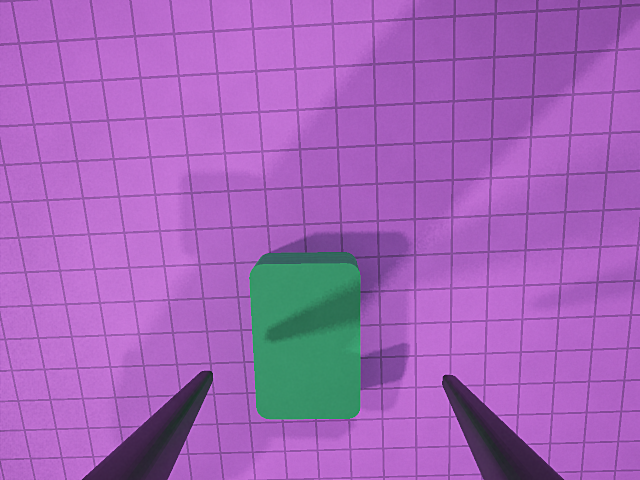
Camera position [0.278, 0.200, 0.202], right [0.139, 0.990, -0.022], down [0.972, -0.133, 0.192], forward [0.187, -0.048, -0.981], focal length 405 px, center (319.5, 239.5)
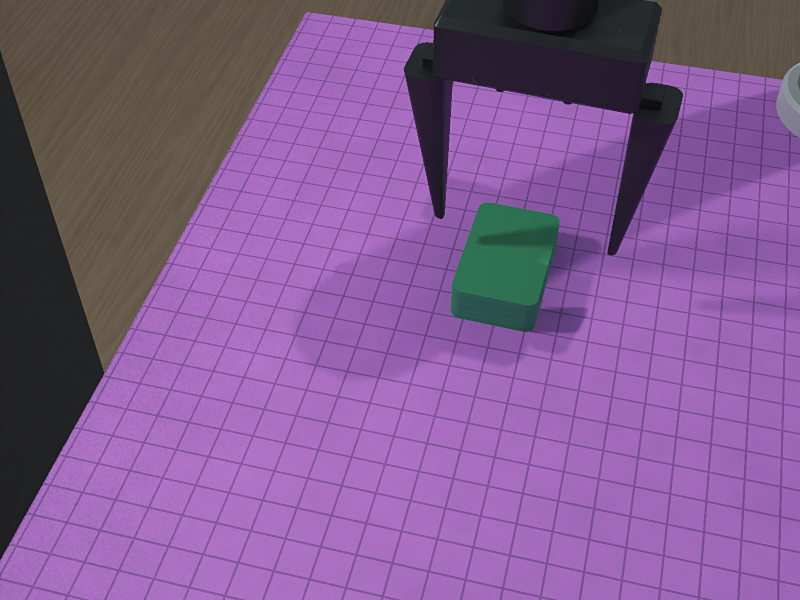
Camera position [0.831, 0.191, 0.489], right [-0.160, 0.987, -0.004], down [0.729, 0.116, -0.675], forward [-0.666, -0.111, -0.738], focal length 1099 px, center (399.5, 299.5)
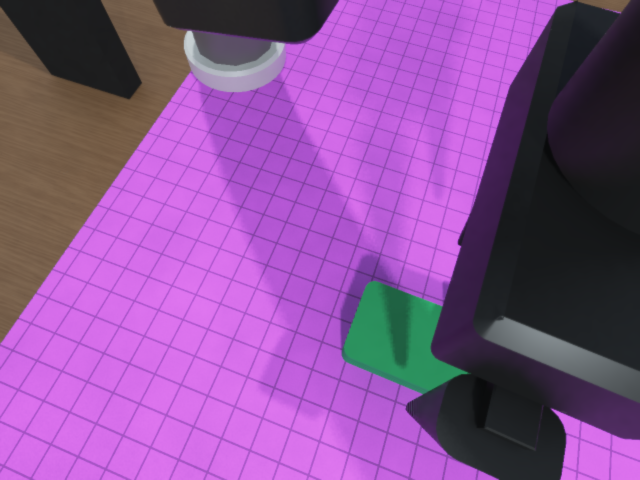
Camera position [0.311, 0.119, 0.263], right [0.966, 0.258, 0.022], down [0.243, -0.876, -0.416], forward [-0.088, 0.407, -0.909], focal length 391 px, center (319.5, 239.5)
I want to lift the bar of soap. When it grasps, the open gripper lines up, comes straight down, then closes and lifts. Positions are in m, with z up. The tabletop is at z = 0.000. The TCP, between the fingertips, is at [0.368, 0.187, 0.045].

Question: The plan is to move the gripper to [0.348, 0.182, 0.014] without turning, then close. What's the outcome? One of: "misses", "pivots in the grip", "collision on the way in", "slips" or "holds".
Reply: holds

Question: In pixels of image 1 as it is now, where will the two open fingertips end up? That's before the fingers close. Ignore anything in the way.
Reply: [212, 308] and [410, 310]
